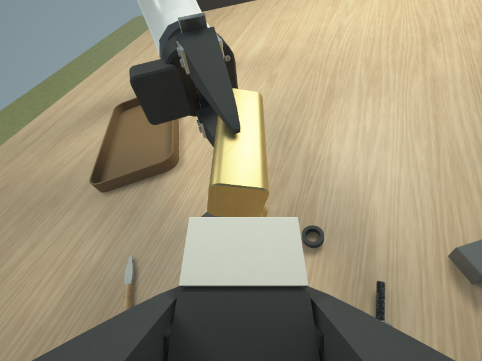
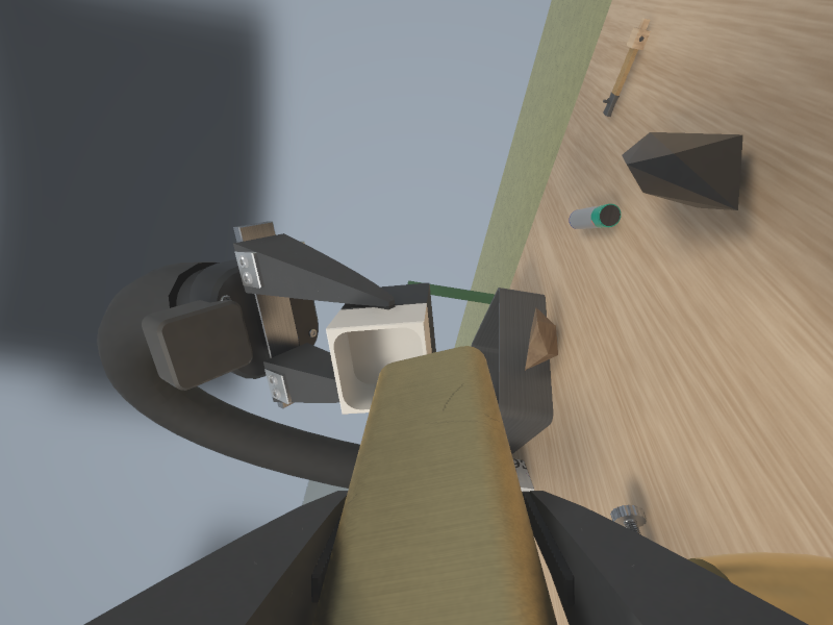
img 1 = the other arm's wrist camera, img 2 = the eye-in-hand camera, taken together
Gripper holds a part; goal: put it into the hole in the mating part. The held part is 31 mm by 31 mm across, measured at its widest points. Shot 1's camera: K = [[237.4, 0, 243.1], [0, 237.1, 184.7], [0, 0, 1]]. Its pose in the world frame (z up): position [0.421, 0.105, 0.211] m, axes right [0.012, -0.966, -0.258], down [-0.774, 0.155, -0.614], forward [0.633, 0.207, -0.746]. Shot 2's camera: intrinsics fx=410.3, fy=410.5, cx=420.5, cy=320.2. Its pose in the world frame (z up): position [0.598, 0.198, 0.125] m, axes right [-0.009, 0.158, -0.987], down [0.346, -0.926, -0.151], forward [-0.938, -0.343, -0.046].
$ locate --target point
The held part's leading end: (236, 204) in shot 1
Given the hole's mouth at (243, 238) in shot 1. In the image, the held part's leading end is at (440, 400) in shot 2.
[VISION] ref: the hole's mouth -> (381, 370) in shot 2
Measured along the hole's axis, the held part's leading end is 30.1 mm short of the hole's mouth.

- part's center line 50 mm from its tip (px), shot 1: (238, 141)
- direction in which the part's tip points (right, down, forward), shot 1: [-0.01, 0.79, -0.62]
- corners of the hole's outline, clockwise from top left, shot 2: (330, 333), (419, 326), (428, 405), (345, 410)
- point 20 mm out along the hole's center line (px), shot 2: (371, 398)
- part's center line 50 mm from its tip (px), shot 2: (444, 550)
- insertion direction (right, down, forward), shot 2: [0.05, -0.34, 0.94]
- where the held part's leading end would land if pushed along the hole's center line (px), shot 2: (441, 356)
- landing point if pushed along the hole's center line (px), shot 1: (235, 259)

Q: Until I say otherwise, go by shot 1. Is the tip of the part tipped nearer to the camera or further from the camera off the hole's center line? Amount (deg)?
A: nearer, 1 degree

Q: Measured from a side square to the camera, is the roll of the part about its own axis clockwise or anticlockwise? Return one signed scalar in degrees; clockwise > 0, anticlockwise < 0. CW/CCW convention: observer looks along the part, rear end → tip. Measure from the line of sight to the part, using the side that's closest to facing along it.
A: -7

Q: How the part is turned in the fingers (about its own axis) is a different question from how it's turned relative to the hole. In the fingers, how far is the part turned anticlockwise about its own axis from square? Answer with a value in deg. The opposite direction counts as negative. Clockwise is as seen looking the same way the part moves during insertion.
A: +13

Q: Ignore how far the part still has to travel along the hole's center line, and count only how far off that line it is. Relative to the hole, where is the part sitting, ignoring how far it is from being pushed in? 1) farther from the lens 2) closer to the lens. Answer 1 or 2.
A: 1

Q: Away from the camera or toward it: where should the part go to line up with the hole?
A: Toward it

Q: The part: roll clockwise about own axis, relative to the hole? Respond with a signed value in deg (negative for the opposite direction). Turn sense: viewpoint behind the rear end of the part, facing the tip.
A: -9
